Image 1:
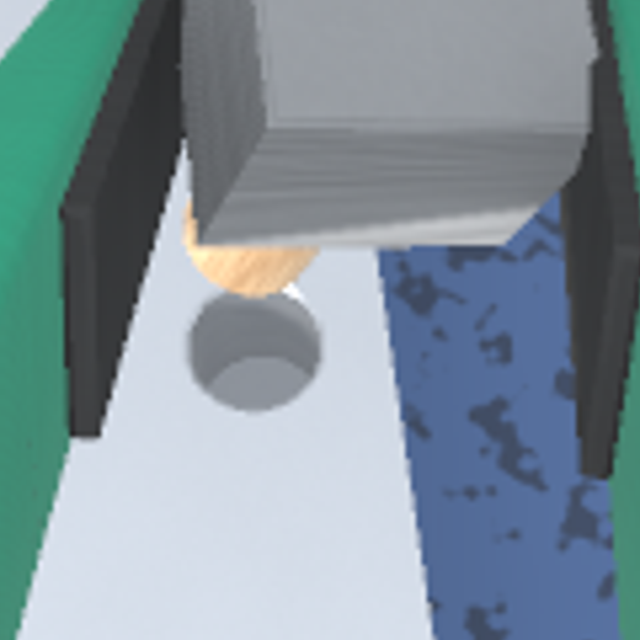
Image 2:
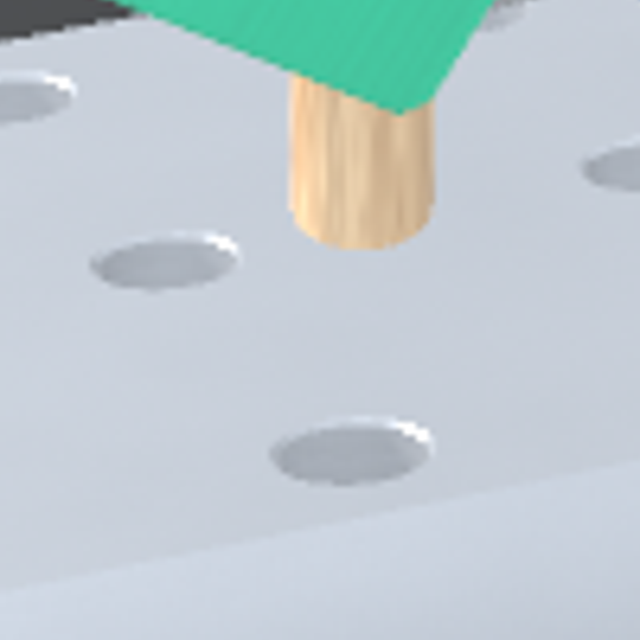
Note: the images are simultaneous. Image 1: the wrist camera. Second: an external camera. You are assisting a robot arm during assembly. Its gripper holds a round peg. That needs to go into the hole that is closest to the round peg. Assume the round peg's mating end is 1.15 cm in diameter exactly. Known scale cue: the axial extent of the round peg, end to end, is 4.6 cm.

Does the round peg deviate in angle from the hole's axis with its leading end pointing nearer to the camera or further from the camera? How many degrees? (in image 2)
16 deg further
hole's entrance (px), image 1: (254, 344)
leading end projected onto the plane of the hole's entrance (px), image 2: (376, 448)
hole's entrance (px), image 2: (352, 450)
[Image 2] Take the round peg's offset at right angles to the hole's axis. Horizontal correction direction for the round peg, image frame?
left
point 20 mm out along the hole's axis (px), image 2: (339, 229)
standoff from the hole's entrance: 21.8 mm
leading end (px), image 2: (362, 206)
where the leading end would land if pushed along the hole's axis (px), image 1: (258, 325)
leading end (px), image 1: (248, 232)
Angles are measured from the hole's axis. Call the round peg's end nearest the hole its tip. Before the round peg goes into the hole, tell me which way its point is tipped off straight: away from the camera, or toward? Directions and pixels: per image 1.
Away
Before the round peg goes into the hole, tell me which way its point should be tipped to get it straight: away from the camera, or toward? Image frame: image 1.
Toward
